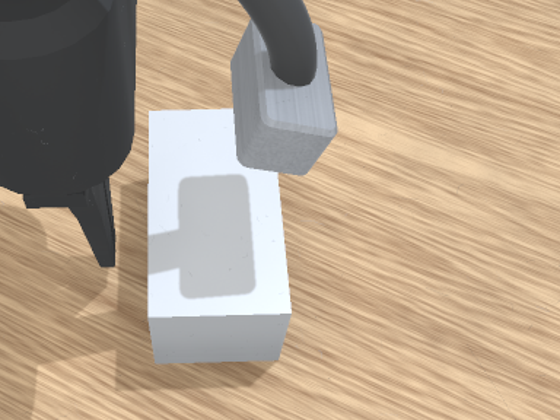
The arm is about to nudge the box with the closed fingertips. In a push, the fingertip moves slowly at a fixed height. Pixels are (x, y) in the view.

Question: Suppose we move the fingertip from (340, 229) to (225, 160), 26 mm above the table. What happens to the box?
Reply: It slides, and turns counterclockwise by about 25° (seen from above).
